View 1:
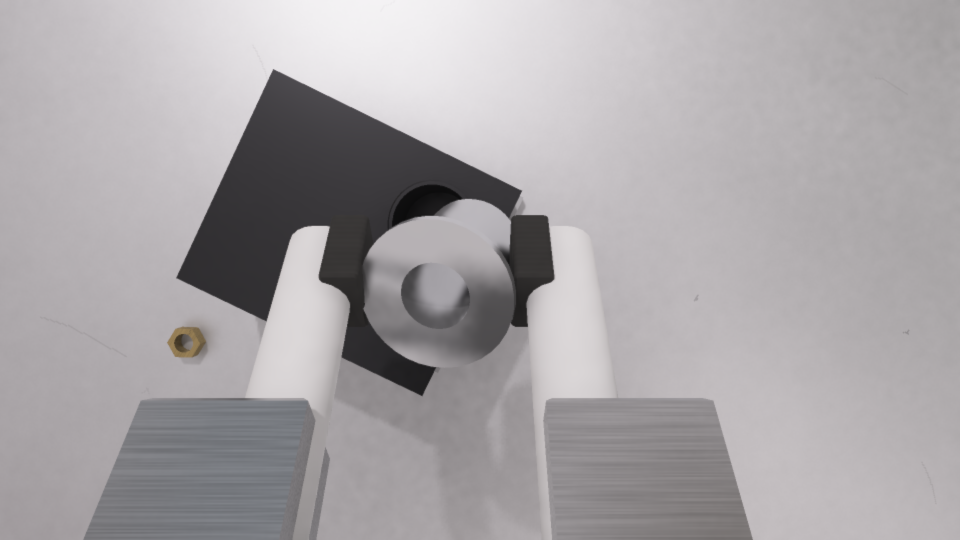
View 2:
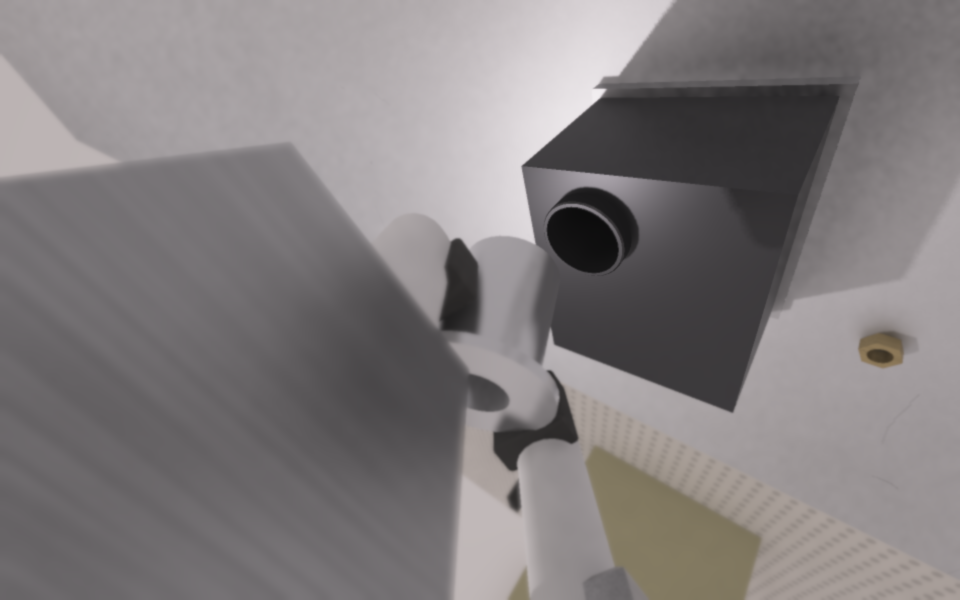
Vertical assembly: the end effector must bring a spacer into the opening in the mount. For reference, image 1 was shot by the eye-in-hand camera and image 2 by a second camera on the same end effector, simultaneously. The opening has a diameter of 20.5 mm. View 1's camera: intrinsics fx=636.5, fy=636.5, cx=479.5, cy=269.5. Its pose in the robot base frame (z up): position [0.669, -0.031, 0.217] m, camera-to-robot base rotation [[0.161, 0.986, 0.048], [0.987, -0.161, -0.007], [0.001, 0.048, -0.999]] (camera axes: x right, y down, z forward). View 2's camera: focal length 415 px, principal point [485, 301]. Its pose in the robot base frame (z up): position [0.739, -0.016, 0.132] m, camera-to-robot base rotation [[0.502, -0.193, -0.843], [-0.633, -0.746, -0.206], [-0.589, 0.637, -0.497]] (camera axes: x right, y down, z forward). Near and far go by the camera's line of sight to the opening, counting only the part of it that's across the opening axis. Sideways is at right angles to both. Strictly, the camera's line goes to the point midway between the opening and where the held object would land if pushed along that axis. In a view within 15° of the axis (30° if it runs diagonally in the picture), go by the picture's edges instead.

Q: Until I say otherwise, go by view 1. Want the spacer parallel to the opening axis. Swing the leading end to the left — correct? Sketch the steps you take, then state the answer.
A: Leading end at [471, 245]
20 mm back along its center line: [447, 279]
If it were straight, that would be at [470, 247]
The difference has a component of 23.4 px to the left
At about 5.55 px/mm, that's 23.4 / 5.55 = 4.2 mm
Its tail end leans asin(4.2 / 20) = 12° that way, so its leading end points to the right
Final answer: yes

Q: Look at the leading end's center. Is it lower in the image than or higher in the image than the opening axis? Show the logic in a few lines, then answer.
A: Leading end at [471, 245], opening at [432, 224]
Gap along the axis ≈ 28.6 mm
Pushed straight in, it lands at [473, 244]
Its miss has a component of 20.0 px toward the bottom of the picture
Scale that way ≈ 3.93 px/mm
Offset = 20.0 / 3.93 = 5.1 mm
Final answer: lower

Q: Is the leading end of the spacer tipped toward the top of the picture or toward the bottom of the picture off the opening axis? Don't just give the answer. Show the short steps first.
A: Leading end at [471, 245]
20 mm back along its center line: [447, 279]
If it were straight, that would be at [470, 247]
The difference has a component of 32.9 px toward the bottom of the picture
At about 5.55 px/mm, that's 32.9 / 5.55 = 5.9 mm
Its tail end leans asin(5.9 / 20) = 17° that way, so its leading end points toward the top of the picture
Final answer: up
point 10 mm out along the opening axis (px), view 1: [429, 223]
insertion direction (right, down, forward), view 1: [0.00, -0.05, 1.00]
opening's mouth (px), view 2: [581, 241]
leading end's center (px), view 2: [510, 274]
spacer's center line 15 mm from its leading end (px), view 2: [493, 331]
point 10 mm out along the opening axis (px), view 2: [561, 264]
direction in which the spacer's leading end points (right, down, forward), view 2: [0.26, -0.73, 0.63]
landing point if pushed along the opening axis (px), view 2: [577, 202]

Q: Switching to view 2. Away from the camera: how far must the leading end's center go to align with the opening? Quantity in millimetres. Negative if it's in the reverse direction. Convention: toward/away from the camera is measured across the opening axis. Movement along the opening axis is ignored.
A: 9.1
